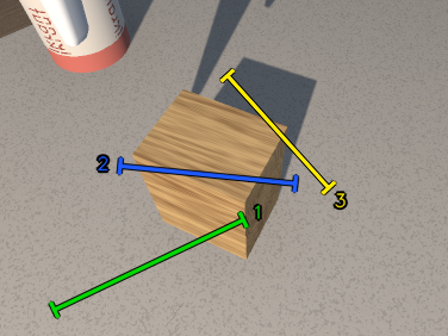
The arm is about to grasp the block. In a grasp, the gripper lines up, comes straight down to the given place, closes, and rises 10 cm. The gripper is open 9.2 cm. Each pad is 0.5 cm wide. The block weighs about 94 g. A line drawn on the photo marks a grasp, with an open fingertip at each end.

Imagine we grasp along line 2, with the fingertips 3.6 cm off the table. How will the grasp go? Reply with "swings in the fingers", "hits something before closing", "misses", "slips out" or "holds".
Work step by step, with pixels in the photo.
Open fingertips: (120, 165) and (295, 183)
Way in: clear.
The fingers overlap it by 3.0 cm from their tips.
Width at the pads: 5.9 cm
Once gripped, the pads press on it about 15° from head-on.
Weight: about 94 g
Center of mass: (216, 180), 0.1 cm horizontally from the middle of where it's gripped
The pads can hold that.
Answer: holds
